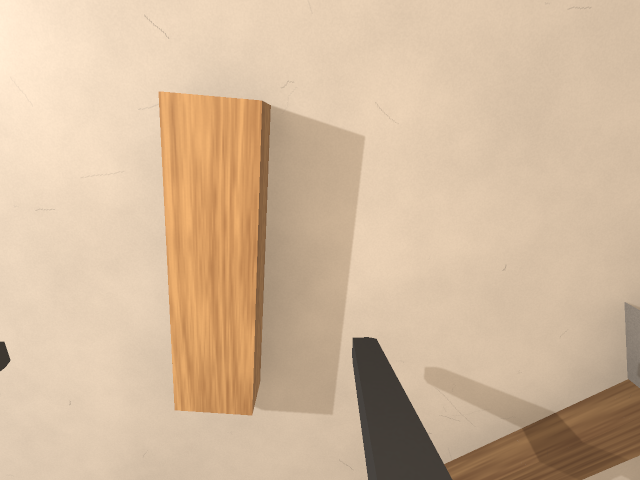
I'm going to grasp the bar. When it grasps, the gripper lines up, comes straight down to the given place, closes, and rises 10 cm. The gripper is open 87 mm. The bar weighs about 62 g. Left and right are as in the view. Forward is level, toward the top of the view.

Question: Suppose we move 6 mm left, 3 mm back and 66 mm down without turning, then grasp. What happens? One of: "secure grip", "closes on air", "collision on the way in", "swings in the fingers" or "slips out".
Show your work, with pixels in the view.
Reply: Open fingertips: (125, 265) and (324, 262)
Their height above the table: 7 mm
Way in: clear.
The fingers overlap it by 15 mm from their tips.
Width at the pads: 35 mm
Once gripped, the pads press on it about 5° from head-on.
Weight: about 62 g
Center of mass: (219, 266), 0 mm horizontally from the middle of where it's gripped
The pads can hold that.
Answer: secure grip
